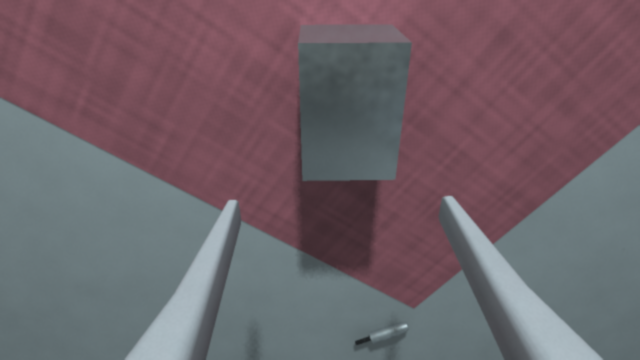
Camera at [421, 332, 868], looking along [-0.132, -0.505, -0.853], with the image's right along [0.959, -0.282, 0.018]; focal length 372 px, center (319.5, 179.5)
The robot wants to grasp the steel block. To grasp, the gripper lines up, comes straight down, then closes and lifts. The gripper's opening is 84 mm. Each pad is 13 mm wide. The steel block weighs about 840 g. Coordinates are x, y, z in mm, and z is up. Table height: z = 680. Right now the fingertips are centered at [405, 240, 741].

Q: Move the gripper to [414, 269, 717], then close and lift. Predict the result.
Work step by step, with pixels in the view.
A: Open fingertips: [243, 122] and [437, 119]
Their height above the table: 37 mm
Way in: clear.
The fingers overlap it by 5 mm from their tips.
Width at the pads: 42 mm
Once gripped, the pads press on it head-on.
Weight: about 840 g
Center of mass: [347, 101], 3 mm horizontally from the middle of where it's gripped
The pads can hold that.
Answer: It's held firmly, and lifts cleanly.

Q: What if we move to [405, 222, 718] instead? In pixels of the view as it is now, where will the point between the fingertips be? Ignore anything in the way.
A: [346, 209]

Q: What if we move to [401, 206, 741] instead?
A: [351, 267]

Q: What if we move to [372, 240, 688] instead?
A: [276, 166]

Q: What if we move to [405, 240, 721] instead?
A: [337, 183]

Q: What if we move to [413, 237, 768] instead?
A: [369, 254]

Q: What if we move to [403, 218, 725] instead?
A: [346, 225]
